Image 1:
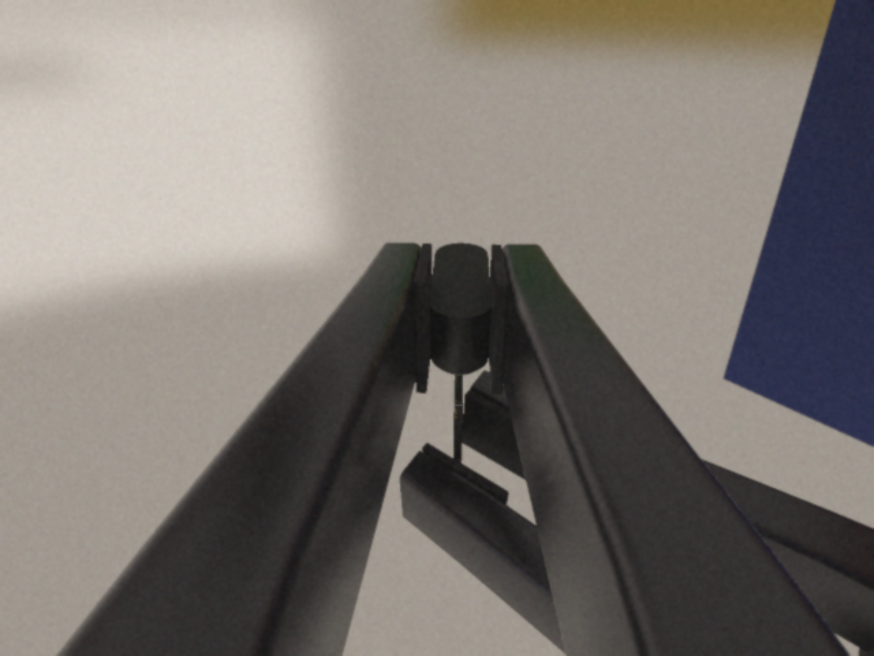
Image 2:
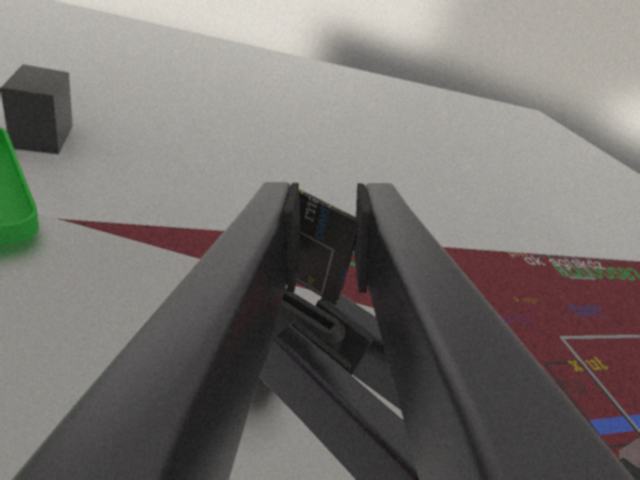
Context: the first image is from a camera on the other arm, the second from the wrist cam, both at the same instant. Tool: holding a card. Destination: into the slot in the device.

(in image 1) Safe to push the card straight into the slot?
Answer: Yes. It's lined up and straight, so guide it straight in.

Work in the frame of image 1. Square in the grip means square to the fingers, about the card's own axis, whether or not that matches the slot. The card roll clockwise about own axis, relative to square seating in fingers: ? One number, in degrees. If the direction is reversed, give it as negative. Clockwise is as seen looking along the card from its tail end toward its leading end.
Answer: 32.8
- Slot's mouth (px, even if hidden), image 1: [459, 336]
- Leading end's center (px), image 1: [459, 368]
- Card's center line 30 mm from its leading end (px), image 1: [457, 456]
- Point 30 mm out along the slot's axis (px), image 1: [458, 430]
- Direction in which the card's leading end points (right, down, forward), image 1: [-0.01, -0.84, -0.55]
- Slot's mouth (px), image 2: [302, 307]
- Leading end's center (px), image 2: [307, 286]
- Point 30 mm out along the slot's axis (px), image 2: [318, 236]
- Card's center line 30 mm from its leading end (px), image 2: [324, 209]
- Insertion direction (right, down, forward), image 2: [-0.19, 0.81, 0.55]
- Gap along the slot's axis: 10 mm
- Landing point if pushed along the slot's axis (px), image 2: [302, 307]
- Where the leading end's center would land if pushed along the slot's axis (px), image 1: [459, 336]
